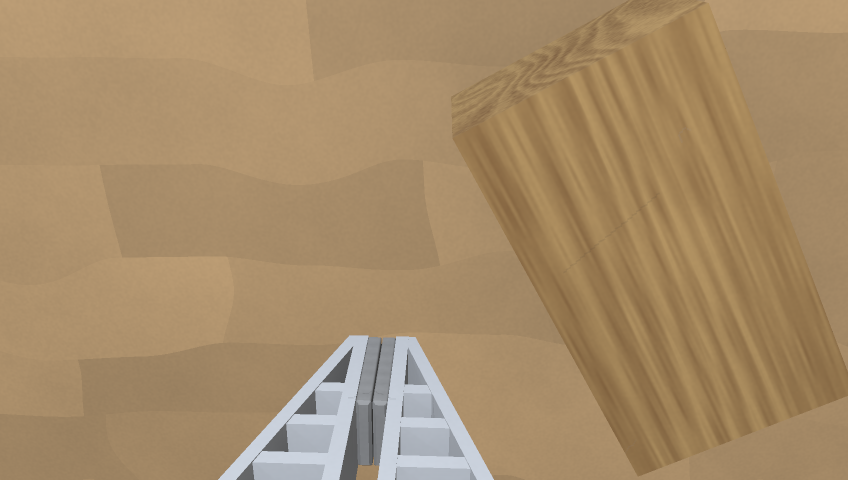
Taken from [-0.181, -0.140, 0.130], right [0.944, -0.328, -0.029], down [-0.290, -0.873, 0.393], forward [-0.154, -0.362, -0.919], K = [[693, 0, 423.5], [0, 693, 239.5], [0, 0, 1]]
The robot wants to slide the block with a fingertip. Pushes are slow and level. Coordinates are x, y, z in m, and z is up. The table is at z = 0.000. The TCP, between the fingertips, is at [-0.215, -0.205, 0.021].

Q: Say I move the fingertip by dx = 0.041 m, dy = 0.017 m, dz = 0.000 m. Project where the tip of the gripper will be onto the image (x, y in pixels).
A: [578, 221]

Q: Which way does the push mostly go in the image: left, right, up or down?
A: right

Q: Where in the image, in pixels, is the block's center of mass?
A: [643, 237]

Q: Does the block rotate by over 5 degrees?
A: Yes.

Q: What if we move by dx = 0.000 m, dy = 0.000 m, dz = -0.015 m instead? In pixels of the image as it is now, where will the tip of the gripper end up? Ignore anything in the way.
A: [388, 325]

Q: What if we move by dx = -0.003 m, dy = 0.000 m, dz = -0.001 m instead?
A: [367, 367]

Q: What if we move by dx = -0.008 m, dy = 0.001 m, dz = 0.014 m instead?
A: [330, 420]
